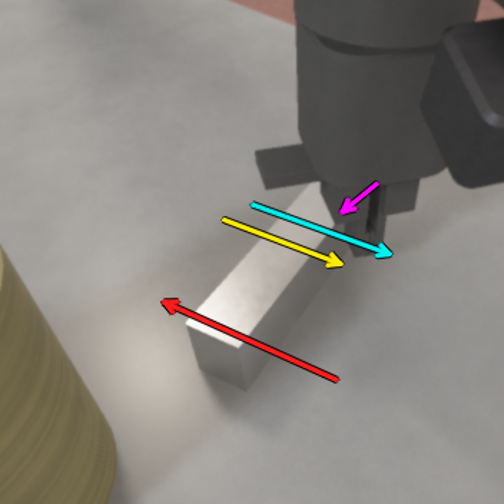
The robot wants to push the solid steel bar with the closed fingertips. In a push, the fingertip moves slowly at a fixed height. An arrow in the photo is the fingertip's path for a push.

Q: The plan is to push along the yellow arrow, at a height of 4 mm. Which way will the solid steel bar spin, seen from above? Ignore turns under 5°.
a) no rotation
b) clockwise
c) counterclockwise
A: b
